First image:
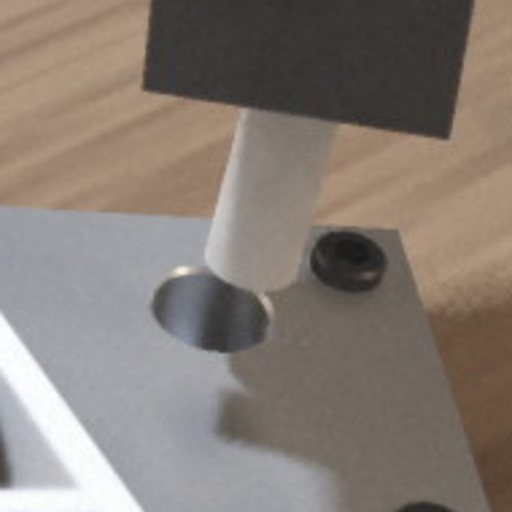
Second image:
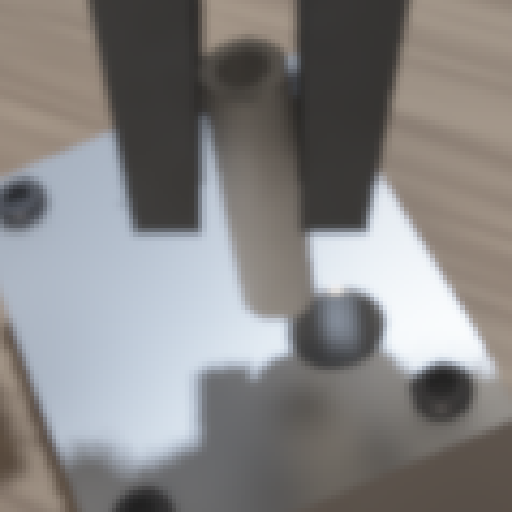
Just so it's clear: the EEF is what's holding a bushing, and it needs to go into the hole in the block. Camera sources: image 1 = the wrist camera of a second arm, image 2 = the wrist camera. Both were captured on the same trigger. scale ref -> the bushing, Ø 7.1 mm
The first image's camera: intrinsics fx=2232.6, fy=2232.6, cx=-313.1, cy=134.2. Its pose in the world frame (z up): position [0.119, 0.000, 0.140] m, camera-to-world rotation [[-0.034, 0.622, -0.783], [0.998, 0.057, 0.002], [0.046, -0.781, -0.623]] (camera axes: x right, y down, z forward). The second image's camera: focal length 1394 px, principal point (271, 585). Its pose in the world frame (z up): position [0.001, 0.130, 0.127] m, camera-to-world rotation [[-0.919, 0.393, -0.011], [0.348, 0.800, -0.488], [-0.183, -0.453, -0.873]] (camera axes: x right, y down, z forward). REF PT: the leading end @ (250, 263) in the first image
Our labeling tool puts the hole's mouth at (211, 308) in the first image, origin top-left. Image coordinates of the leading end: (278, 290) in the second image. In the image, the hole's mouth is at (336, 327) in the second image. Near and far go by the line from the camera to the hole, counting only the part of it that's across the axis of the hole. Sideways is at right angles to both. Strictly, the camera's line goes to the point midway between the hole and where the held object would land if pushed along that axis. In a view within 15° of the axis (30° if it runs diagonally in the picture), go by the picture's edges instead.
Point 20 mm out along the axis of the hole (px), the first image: (261, 116)
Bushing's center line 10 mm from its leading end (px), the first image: (279, 157)
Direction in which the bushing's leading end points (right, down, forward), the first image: [-0.07, 0.82, 0.56]
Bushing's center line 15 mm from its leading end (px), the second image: (259, 174)
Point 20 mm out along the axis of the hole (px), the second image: (303, 185)
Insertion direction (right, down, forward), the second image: [0.18, 0.45, 0.87]
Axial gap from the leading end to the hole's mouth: 9.2 mm
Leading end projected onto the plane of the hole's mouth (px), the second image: (294, 350)
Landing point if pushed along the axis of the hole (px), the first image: (227, 348)

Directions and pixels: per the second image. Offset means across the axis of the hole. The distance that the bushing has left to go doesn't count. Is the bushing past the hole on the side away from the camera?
No

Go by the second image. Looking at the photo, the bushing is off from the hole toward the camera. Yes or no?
Yes

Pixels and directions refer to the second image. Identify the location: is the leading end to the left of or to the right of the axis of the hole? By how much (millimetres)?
4.5 mm left

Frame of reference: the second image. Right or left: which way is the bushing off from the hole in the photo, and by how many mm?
Left, 4.5 mm

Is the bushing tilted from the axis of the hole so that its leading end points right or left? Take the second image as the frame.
Left

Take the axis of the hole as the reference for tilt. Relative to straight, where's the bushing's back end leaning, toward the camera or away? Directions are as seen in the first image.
It's leaning away from the camera.

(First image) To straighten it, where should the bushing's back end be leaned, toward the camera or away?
It should be leaned toward the camera.

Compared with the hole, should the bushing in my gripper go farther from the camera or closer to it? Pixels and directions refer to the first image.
It should go farther from the camera.
